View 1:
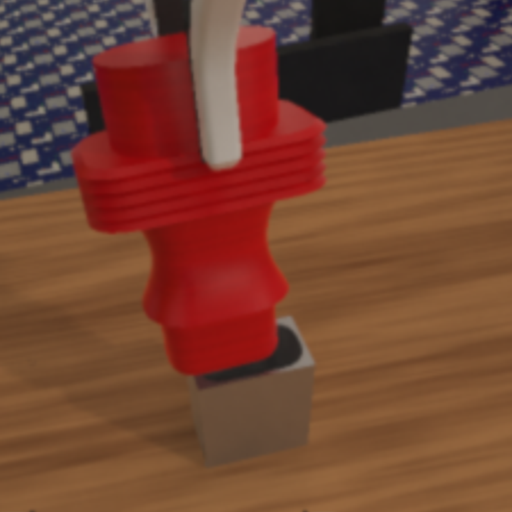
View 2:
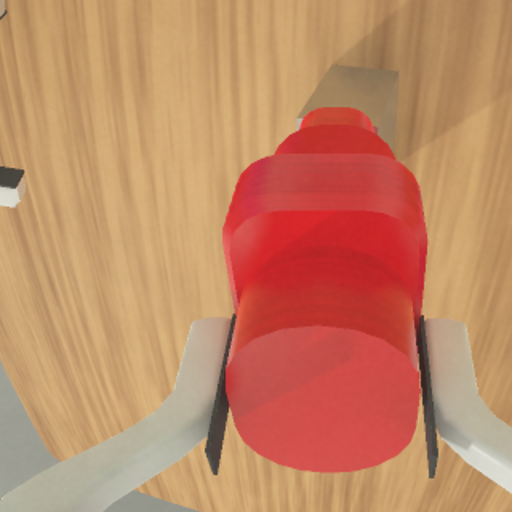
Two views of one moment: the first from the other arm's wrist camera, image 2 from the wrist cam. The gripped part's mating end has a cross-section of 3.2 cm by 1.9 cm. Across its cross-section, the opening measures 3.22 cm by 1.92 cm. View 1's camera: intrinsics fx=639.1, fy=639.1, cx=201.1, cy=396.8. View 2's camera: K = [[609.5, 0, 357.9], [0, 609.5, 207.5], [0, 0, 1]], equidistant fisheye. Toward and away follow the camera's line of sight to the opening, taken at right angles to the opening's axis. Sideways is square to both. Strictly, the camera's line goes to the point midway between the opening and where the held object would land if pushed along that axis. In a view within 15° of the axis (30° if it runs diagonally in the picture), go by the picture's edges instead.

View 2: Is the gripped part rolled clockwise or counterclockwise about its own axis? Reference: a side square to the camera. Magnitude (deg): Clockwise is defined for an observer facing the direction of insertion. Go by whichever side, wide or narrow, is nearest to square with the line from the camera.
4 degrees counterclockwise

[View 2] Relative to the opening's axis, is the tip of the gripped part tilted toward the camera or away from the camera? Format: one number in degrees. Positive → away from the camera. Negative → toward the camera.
+4

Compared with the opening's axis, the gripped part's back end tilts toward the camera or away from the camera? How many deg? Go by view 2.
4 degrees toward

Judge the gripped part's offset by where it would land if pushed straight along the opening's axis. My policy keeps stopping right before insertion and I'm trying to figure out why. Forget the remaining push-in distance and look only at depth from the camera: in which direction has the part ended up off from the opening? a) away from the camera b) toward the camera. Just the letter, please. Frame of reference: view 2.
b

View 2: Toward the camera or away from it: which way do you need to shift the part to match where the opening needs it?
Away

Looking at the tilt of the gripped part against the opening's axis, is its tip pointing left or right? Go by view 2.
left

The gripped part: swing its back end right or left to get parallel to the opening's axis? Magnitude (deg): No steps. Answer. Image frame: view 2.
11 degrees left

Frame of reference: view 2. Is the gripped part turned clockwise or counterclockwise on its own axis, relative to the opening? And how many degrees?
1 degree counterclockwise
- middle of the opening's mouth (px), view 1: (246, 351)
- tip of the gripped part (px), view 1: (221, 350)
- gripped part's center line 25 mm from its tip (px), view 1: (212, 274)
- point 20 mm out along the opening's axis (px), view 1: (245, 299)
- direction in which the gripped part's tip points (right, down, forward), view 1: [0.12, 0.78, 0.61]
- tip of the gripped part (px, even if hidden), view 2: (337, 159)
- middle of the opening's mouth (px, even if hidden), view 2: (336, 178)
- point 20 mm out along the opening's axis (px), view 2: (318, 221)
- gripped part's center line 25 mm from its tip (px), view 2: (333, 213)
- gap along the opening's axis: 2.0 mm
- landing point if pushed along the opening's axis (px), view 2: (338, 155)
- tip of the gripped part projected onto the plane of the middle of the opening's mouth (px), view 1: (222, 355)

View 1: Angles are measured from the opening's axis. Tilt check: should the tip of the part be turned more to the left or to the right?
left

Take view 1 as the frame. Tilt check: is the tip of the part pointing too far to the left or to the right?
right

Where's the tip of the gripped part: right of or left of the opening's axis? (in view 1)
left

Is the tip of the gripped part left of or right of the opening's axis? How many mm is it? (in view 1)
7.4 mm left
